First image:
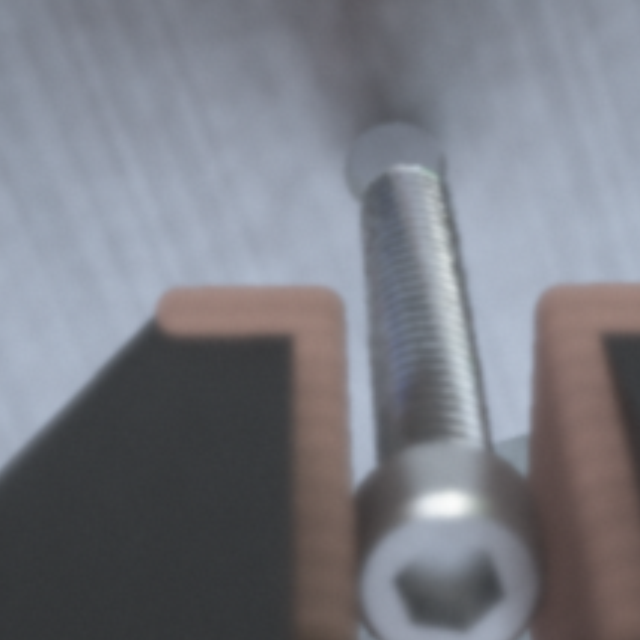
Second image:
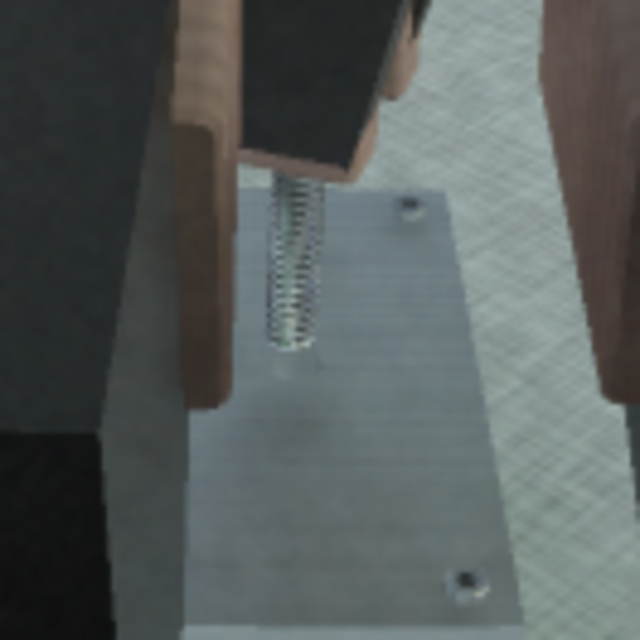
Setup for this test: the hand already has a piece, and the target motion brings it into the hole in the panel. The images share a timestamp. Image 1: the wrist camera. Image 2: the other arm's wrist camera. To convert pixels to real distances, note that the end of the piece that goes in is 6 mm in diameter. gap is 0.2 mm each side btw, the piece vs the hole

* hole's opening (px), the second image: (294,364)
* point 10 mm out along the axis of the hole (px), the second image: (299,294)
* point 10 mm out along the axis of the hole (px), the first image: (401,236)
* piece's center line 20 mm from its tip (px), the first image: (423,358)
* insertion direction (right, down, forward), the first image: [0.02, -0.50, 0.87]
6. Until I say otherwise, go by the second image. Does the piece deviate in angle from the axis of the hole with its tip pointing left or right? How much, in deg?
0.6 degrees right
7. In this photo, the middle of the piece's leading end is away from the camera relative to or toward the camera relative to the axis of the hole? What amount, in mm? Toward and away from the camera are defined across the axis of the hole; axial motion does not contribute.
0.4 mm toward
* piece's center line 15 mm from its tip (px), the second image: (295,229)
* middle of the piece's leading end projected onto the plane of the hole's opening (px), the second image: (288,365)
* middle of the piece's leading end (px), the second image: (290,336)
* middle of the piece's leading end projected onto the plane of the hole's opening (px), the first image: (404,179)
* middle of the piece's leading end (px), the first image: (406,206)
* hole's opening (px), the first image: (395,170)
